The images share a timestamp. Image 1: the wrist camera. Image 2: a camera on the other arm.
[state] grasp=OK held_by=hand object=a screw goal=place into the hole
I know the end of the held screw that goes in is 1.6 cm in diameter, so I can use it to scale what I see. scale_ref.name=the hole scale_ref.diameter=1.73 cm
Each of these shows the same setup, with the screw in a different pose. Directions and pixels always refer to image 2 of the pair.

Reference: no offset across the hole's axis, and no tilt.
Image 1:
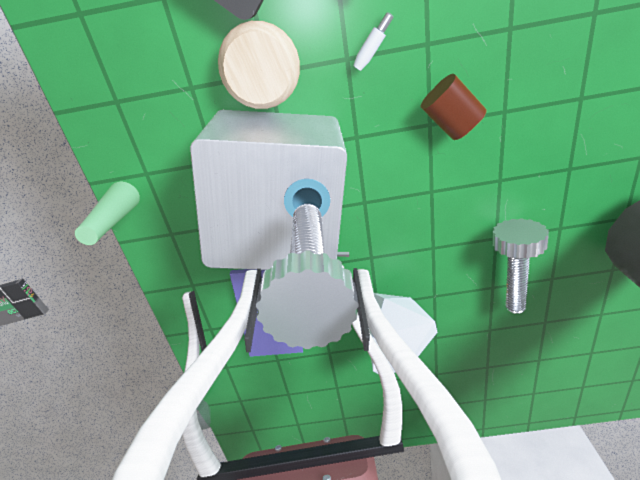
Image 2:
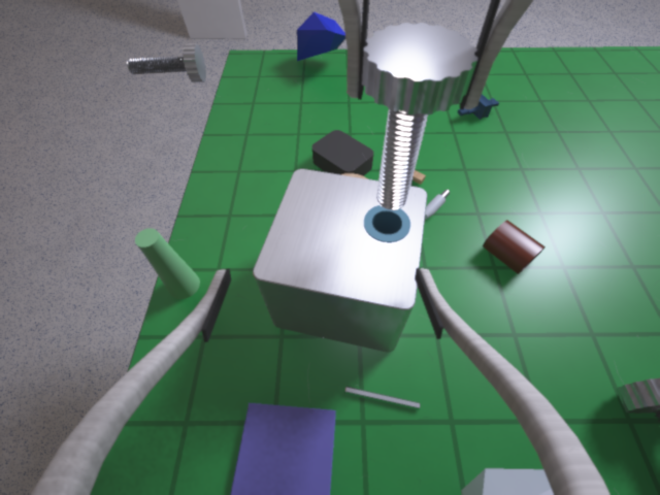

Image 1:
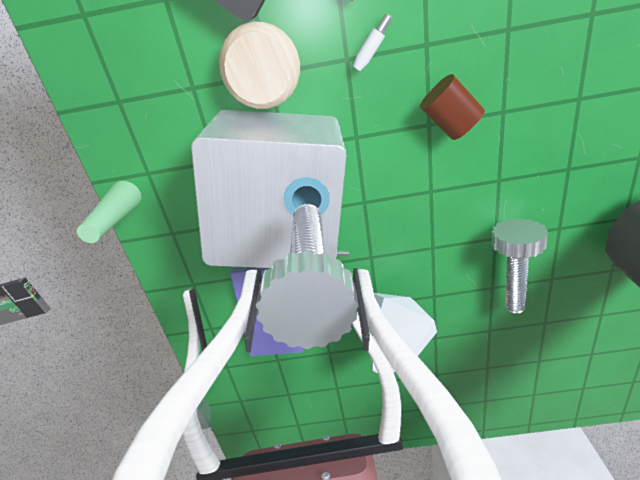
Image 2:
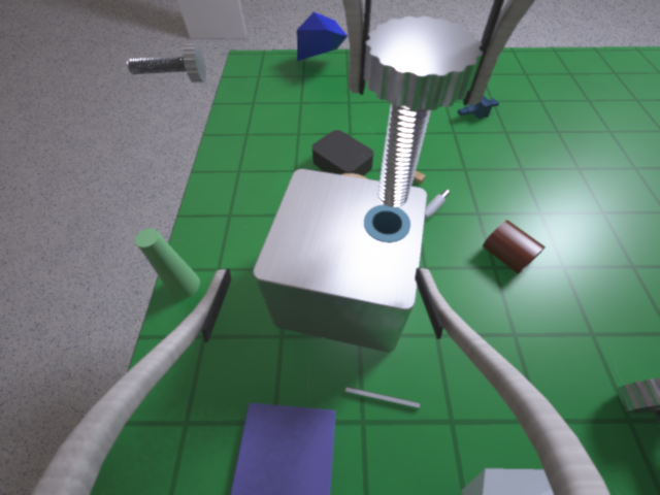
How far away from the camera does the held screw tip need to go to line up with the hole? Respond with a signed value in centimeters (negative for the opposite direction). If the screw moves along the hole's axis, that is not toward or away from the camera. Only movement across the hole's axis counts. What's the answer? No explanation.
0.01
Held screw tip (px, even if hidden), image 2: (392, 196)
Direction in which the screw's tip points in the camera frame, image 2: [0.00, 0.55, 0.83]

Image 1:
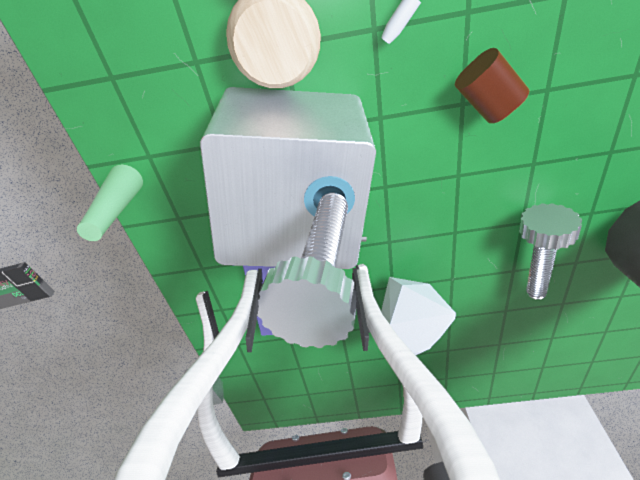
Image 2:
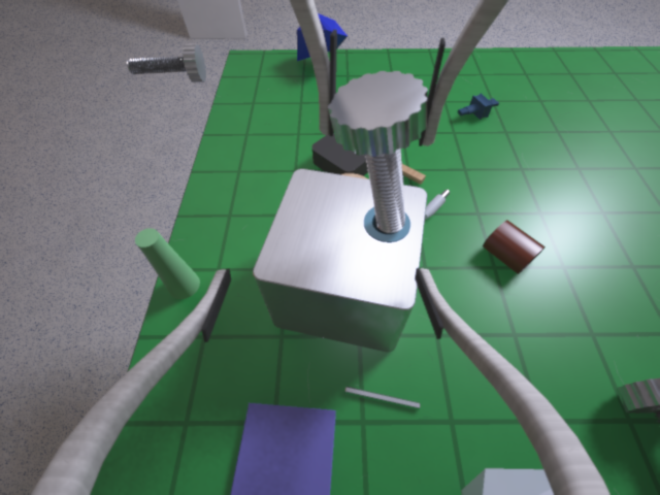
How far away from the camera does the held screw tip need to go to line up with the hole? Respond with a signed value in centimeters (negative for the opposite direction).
0.16
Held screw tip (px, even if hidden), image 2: (391, 222)
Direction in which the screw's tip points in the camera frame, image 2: [0.20, 0.58, 0.79]

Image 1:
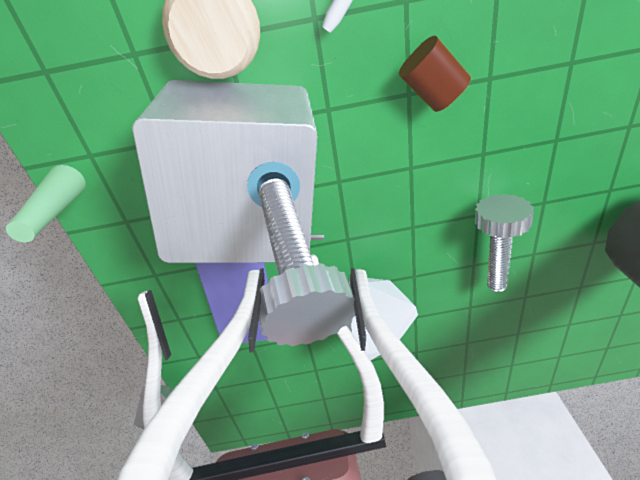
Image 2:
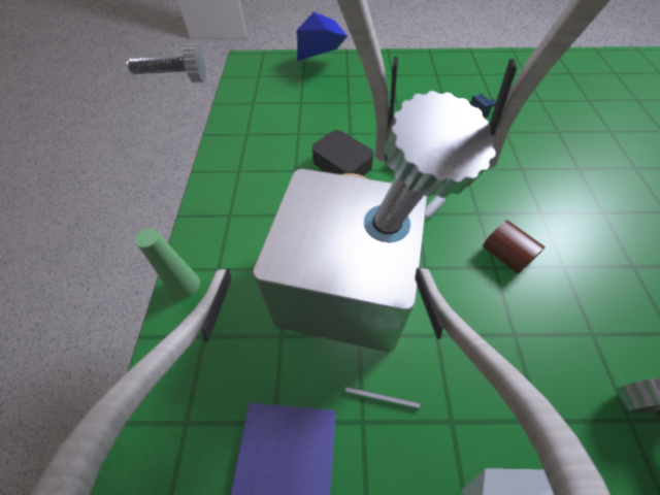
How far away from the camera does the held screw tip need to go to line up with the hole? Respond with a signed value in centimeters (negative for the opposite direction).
0.04
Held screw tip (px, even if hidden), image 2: (387, 220)
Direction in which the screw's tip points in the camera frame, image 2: [-0.12, 0.33, 0.93]

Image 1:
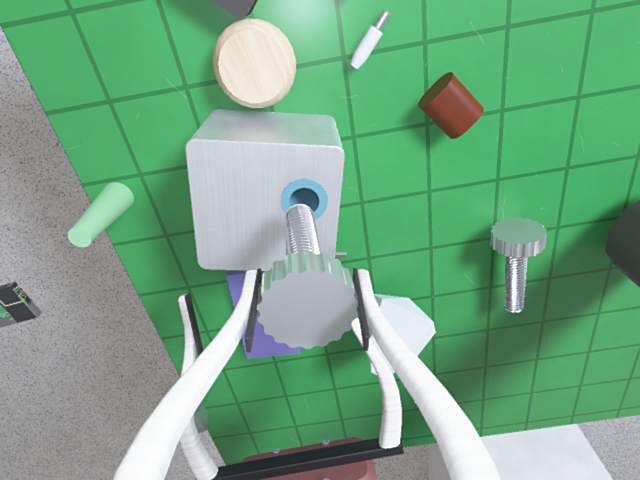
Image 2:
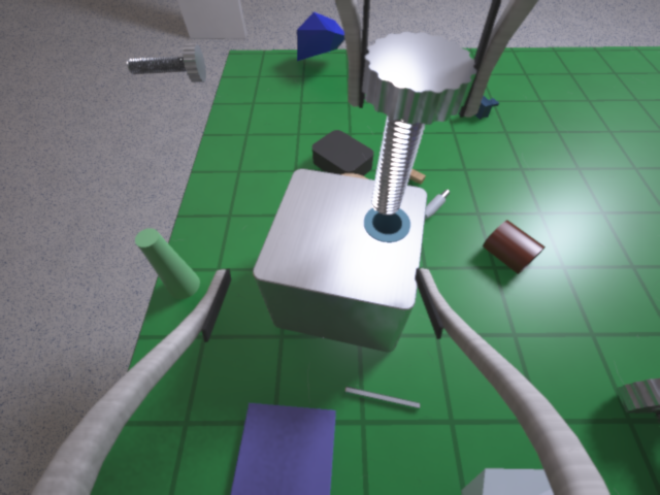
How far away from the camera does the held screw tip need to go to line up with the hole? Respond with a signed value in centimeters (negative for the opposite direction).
0.10
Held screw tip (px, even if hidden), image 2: (385, 203)
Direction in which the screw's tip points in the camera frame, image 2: [-0.04, 0.55, 0.83]

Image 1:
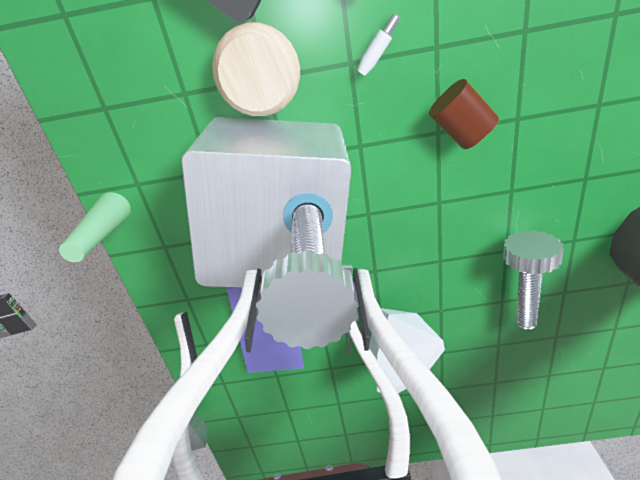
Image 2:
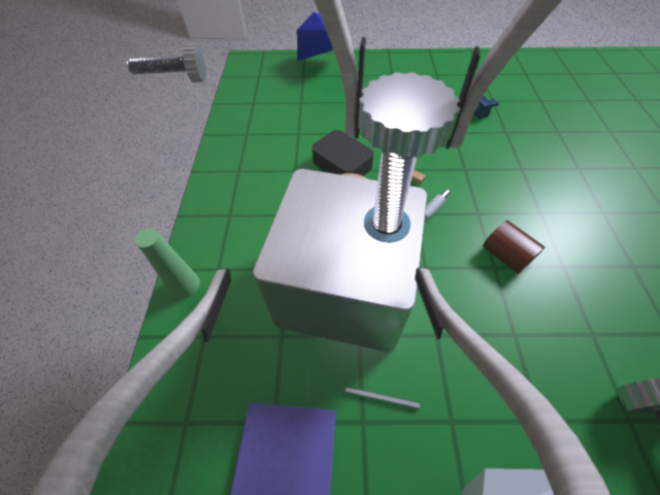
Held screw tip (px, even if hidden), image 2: (386, 221)
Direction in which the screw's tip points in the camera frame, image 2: [0.01, 0.56, 0.83]
